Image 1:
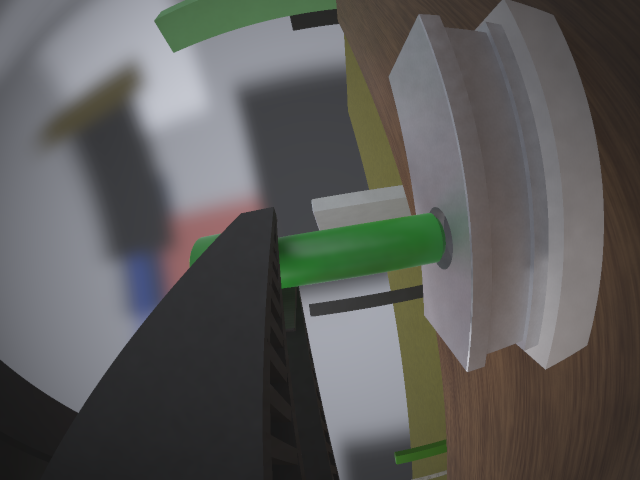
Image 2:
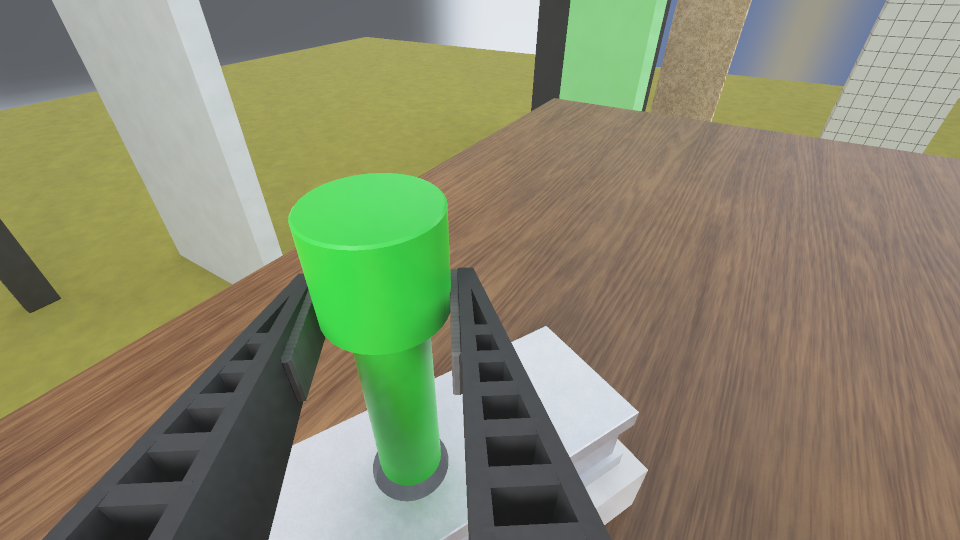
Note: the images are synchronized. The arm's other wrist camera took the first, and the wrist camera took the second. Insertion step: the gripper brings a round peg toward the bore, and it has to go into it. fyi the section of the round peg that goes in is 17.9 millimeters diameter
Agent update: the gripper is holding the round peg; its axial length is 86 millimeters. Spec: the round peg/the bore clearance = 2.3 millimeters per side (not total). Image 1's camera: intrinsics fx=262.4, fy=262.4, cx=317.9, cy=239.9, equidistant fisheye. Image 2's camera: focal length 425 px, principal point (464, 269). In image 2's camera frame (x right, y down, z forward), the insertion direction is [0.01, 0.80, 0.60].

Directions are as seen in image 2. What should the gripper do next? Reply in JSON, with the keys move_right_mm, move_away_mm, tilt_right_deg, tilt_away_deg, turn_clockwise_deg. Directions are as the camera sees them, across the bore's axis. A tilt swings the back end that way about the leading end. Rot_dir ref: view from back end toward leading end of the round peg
{"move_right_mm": -0.3, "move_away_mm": -0.9, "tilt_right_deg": 0, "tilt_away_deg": 0, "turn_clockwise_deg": 0}
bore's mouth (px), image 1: (439, 238)
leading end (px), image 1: (437, 236)
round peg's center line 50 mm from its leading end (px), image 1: (299, 259)
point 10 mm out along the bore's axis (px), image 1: (413, 243)
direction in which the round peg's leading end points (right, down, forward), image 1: [0.98, -0.16, -0.07]
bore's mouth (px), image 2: (411, 462)
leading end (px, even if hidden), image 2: (411, 459)
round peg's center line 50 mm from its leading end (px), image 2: (392, 343)
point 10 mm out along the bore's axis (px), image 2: (407, 443)
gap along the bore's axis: 0.2 mm
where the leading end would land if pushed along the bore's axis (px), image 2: (411, 459)
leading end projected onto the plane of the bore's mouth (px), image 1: (438, 236)
